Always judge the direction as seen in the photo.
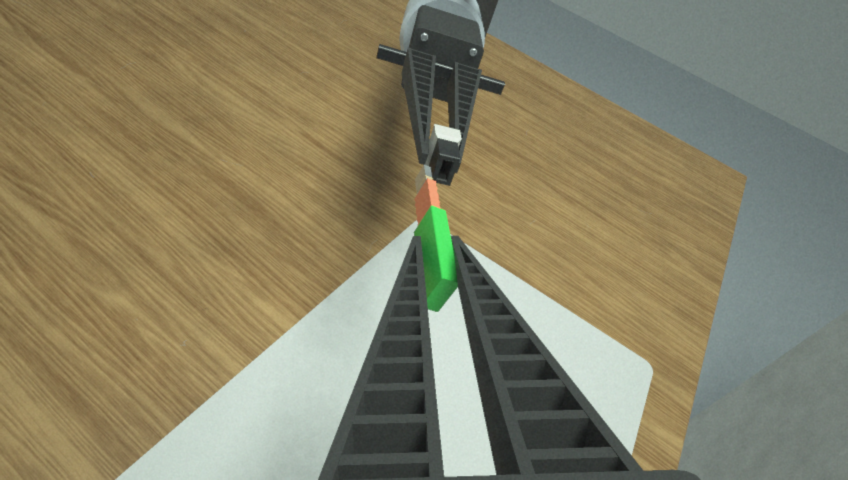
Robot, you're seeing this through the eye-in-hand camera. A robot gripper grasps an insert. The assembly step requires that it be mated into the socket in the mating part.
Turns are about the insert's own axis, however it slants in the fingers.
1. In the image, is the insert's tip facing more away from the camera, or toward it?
Away
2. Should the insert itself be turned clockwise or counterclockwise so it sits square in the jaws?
Counterclockwise
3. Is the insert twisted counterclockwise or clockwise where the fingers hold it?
Clockwise
